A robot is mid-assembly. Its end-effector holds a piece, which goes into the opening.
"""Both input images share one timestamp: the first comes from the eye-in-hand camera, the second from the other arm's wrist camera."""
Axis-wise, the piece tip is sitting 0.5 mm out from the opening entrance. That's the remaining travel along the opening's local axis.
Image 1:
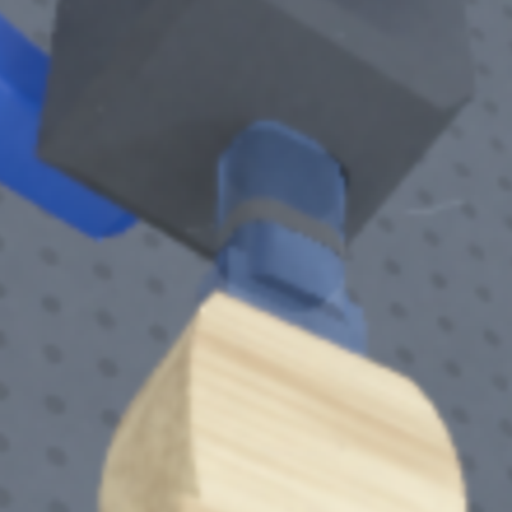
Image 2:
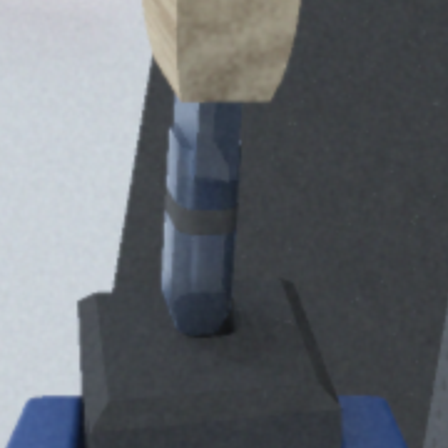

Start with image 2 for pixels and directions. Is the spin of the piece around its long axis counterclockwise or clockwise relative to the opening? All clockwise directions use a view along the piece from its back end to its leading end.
Counterclockwise

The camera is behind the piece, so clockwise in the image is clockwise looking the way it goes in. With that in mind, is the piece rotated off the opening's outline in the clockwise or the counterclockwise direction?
It's rotated off in the counterclockwise direction.

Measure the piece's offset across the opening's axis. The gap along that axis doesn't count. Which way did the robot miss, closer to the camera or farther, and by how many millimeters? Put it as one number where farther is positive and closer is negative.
-2.3 mm

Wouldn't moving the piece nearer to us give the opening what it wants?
No

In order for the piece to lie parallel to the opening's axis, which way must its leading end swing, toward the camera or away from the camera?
Away

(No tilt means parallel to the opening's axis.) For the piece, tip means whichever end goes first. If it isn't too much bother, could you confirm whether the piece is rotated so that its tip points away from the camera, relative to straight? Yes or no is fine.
No

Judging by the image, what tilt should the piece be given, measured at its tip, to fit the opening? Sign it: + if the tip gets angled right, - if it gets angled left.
4.2°

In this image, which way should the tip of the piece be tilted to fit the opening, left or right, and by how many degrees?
Right, 4.2 degrees
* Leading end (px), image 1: [279, 151]
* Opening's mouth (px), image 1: [287, 174]
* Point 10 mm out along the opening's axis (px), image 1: [288, 236]
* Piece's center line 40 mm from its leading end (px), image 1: [282, 469]
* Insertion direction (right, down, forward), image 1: [0.00, -0.44, 0.90]
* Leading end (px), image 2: [194, 320]
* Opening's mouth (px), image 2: [207, 313]
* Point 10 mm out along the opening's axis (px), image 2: [205, 237]
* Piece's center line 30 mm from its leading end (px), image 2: [209, 75]
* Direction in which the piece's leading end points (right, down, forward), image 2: [-0.06, 0.97, 0.23]
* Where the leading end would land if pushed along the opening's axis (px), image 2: [194, 324]
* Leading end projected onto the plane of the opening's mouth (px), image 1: [279, 148]
